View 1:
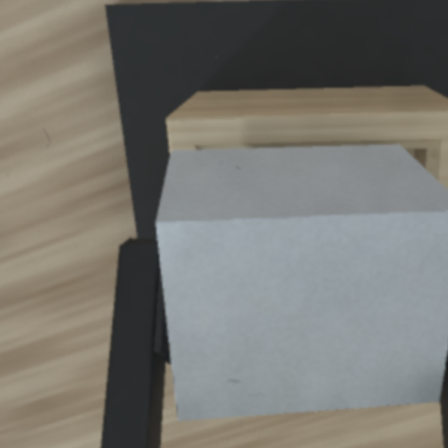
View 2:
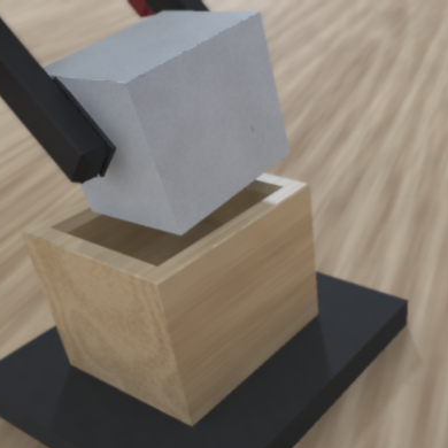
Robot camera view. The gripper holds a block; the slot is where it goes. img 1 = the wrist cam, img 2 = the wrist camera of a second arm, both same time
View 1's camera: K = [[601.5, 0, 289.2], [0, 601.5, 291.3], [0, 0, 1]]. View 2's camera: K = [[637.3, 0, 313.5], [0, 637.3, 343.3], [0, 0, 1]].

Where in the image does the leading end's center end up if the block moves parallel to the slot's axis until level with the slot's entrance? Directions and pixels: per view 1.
x=287, y=223
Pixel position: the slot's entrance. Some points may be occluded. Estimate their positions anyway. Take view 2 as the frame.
x=171, y=206
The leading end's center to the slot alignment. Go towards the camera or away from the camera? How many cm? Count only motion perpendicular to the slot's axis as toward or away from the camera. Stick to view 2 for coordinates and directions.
towards, 0.17 cm
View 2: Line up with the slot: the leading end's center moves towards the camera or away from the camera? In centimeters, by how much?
towards, 0.17 cm
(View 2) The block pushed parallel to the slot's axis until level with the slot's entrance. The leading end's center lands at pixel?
x=196, y=199
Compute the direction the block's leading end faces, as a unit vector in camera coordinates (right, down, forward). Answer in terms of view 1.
[-0.11, -0.47, 0.87]
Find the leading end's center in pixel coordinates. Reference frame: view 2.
x=192, y=182
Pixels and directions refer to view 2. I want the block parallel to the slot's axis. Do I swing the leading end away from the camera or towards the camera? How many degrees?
towards, 1 degree
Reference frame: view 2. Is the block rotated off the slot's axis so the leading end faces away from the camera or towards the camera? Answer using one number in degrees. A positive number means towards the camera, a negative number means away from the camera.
-1
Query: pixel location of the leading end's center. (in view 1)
x=287, y=230
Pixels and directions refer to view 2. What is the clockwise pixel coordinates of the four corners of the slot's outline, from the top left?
x=62, y=225, x=181, y=165, x=272, y=188, x=157, y=259
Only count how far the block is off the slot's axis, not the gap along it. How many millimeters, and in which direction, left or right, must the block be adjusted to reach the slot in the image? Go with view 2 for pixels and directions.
6.1 mm, left
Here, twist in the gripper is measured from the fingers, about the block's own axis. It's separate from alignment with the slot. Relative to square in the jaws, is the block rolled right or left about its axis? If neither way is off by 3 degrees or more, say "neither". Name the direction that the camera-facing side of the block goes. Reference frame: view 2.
neither
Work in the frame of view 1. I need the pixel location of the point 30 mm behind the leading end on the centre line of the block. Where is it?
x=312, y=316
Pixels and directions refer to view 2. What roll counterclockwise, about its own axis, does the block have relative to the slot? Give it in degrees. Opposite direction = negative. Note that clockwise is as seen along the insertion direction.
-1
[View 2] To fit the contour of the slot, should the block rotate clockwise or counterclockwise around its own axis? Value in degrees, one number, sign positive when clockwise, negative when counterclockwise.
-1
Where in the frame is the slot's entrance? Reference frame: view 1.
x=318, y=236
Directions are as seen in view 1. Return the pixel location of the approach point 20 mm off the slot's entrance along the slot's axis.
x=324, y=279
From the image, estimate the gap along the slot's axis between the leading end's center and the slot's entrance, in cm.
0.44 cm
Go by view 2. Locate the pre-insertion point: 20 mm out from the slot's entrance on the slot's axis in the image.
x=153, y=121
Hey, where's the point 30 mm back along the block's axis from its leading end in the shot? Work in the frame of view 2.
x=149, y=49
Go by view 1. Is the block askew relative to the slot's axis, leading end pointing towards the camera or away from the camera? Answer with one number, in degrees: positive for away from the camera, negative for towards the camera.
-4
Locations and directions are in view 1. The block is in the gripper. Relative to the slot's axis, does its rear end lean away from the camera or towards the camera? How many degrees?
away, 4 degrees
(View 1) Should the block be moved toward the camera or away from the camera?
away from the camera
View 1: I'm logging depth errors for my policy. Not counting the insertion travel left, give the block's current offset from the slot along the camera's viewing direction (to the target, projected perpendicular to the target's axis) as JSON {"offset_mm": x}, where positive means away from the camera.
{"offset_mm": -3.0}
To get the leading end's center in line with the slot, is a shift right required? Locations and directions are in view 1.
yes
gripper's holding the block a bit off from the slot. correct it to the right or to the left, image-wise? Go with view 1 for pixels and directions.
to the right
